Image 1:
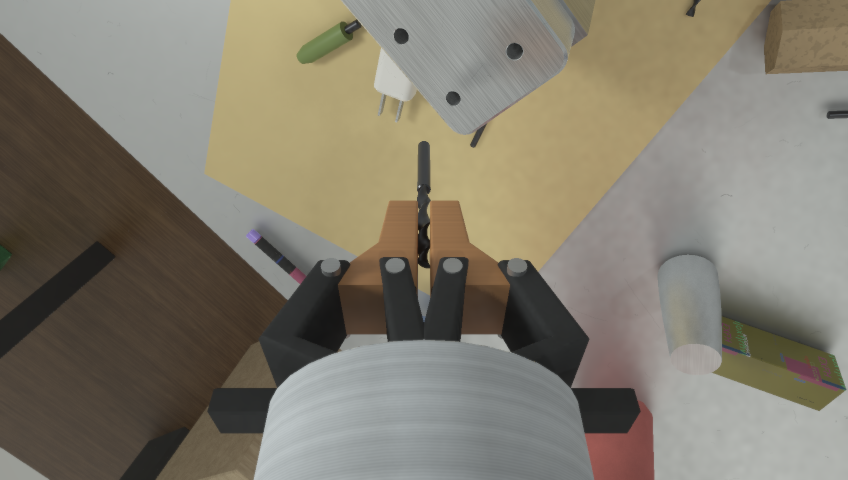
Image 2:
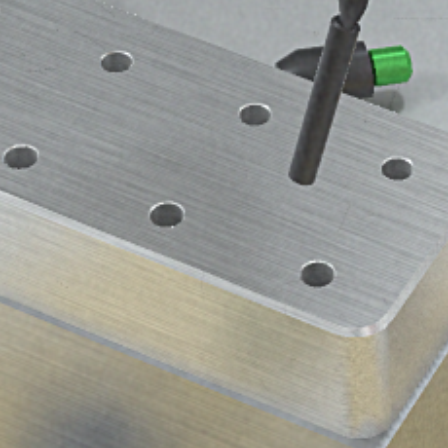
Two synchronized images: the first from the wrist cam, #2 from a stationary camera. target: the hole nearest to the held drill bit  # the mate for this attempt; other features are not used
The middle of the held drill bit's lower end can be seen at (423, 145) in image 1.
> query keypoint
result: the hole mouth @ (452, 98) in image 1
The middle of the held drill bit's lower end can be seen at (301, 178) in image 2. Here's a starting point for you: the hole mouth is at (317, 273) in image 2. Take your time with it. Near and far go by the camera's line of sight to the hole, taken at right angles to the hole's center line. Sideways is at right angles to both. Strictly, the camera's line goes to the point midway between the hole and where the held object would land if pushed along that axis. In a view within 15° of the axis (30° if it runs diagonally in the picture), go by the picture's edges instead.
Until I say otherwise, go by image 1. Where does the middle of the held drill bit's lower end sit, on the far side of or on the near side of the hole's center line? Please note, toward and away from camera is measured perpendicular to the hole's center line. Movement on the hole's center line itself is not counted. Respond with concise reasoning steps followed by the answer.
Image 1: leading end at (423, 145), hole at (452, 98)
Image 2: leading end at (301, 178), hole at (317, 273)
Let g be the gap along the axis, d the offset away from image 1's camera, and s the offset to the right in image 1
s ≈ 0.0 mm
In image 1 it looks 18.7 mm out along the axis: 0.47 g + 0.88 d = 18.7
In image 2 it looks 14.6 mm out along the axis: 0.67 g - 0.72 d - 0.17 s = 14.6
Solving: g = 28.4 mm, d = 6.1 mm
So: Far side

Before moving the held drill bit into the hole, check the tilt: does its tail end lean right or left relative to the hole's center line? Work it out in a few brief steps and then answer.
Leading end at (423, 145)
50 mm back along its center line: (423, 232)
If it were straight, that would be at (371, 230)
The difference has a component of 44.8 px right
At about 3.6 px/mm, that's 44.8 / 3.6 = 12.4 mm
Its tail end leans asin(12.4 / 50) = 14° that way, so its leading end points left
So: Right

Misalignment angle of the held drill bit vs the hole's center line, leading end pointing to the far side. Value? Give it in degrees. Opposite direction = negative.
9
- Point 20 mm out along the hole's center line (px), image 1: (438, 122)
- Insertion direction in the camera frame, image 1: [0.29, -0.60, 0.74]
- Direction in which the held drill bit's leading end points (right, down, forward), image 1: [0.00, -0.61, 0.79]
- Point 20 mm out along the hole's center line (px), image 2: (311, 189)
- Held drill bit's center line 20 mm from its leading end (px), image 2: (332, 72)
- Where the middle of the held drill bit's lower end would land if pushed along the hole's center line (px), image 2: (310, 300)
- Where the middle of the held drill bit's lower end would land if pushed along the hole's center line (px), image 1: (445, 111)

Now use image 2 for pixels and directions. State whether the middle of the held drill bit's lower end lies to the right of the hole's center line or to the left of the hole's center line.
Left

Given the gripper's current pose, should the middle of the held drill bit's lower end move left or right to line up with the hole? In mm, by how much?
1.4 mm right
